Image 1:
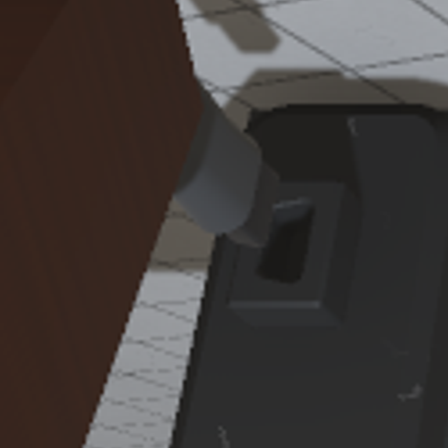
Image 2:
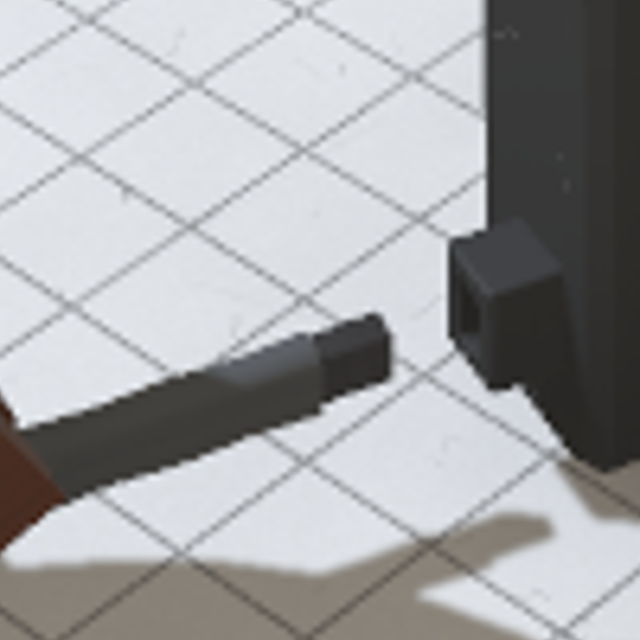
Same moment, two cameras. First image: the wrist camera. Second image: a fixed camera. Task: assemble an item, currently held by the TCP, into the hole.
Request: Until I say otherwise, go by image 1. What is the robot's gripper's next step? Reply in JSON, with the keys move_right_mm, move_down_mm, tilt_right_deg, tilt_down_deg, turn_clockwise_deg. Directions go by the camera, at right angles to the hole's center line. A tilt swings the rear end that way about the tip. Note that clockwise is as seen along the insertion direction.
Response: {"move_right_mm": 0.0, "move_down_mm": 0.0, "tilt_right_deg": 0, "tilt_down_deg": 0, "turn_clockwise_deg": 0}
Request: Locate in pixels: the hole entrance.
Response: [284, 240]
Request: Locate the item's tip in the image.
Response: [256, 212]
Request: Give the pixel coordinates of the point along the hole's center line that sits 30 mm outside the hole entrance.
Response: [146, 103]
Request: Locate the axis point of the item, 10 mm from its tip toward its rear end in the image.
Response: [212, 168]
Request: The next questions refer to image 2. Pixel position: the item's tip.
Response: [386, 347]
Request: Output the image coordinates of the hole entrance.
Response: [468, 319]
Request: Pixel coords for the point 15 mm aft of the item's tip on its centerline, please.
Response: [213, 408]
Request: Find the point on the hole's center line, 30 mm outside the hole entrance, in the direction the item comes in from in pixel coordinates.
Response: [122, 439]
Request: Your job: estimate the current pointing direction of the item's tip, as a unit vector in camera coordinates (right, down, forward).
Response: [0.91, -0.28, 0.31]
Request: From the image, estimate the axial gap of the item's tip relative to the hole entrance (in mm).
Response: 7
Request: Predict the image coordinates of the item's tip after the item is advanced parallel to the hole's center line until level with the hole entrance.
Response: [468, 319]
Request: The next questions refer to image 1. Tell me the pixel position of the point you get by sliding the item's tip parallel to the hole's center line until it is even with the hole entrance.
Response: [284, 240]
